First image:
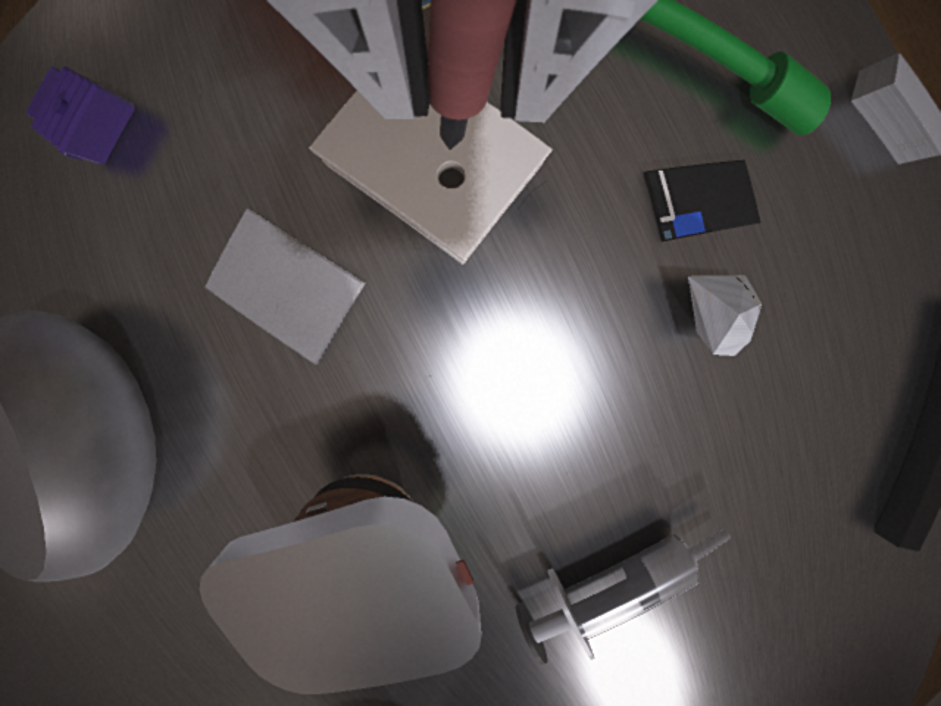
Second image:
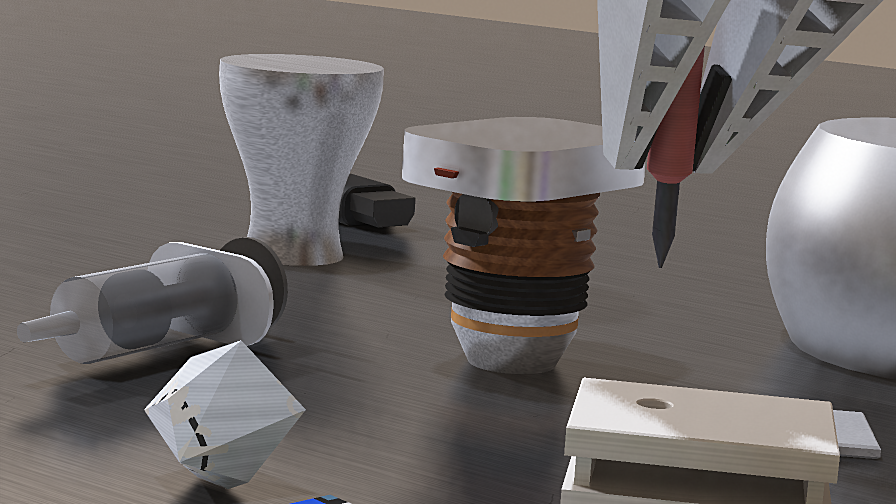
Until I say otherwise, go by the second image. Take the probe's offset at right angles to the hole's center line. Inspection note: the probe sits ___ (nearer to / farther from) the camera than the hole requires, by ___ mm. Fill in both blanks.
Farther from, 1.8 mm
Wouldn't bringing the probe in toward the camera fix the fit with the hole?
Yes
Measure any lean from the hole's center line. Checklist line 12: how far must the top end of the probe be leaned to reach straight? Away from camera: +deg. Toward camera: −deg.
7°
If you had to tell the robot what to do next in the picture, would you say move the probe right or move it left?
I'd say move it right.
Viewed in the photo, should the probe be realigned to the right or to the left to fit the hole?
Right
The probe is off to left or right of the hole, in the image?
Left
